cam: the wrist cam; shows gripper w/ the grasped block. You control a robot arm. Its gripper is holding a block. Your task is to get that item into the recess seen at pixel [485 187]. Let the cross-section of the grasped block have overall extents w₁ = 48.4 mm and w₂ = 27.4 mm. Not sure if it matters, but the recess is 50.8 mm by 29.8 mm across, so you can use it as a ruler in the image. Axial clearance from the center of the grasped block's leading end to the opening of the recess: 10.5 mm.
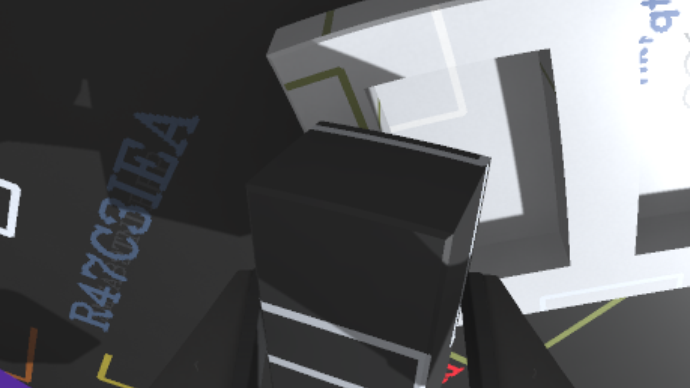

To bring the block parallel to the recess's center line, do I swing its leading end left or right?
Left
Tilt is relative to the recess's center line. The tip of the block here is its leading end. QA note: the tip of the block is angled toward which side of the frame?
Right
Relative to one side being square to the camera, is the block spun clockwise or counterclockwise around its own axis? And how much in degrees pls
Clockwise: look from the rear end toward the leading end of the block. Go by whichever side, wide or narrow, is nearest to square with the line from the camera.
21° counterclockwise
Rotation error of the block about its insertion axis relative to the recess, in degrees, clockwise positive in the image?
+19
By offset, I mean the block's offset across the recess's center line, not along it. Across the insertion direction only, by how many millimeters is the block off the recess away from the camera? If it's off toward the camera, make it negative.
+5 mm
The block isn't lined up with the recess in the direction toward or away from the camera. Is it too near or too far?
Too far
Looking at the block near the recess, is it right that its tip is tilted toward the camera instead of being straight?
No
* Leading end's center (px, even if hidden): [393, 258]
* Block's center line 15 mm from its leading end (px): [361, 311]
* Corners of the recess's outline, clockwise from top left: [363, 88], [549, 48], [570, 266], [437, 290]
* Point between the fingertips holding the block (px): [367, 284]
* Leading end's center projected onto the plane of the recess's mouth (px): [392, 220]
